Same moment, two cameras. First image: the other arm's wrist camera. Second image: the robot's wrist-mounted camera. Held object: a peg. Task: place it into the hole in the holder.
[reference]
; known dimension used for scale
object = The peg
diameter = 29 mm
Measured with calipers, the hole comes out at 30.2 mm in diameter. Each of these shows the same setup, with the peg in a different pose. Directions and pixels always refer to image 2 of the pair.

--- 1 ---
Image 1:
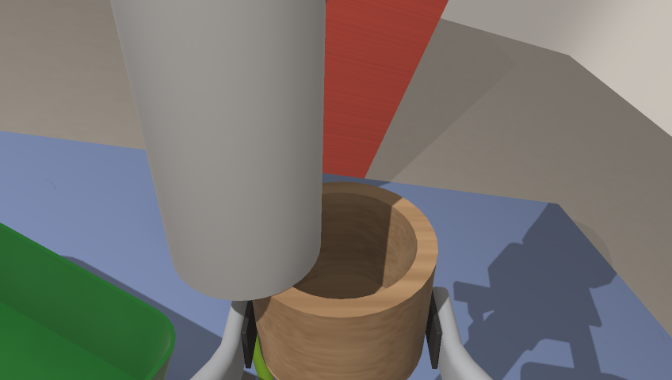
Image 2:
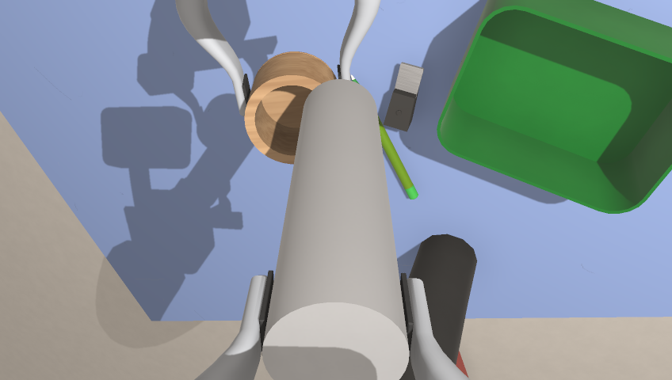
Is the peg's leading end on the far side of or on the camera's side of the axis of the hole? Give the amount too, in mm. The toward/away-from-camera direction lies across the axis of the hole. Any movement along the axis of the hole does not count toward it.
4 mm to the camera's side
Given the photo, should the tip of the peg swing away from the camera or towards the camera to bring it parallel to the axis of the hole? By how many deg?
0.6 deg towards
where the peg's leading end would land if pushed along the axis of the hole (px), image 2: [340, 114]

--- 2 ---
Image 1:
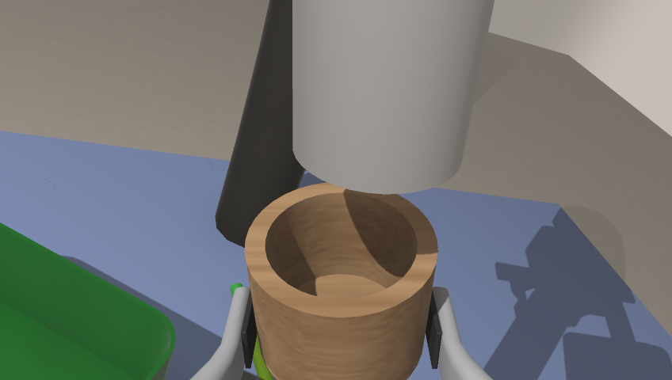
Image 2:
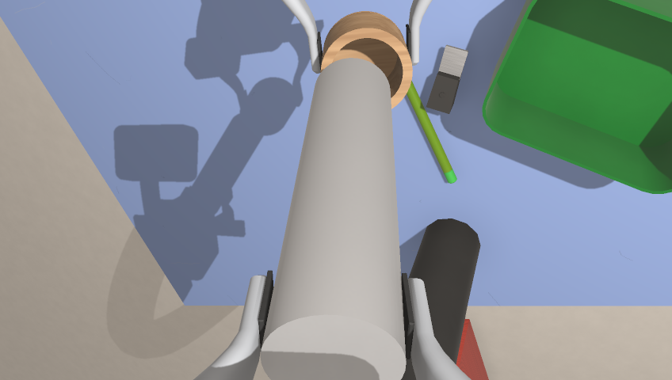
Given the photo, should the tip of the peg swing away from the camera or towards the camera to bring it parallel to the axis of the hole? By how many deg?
4.9 deg away
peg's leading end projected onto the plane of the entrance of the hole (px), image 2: [351, 74]
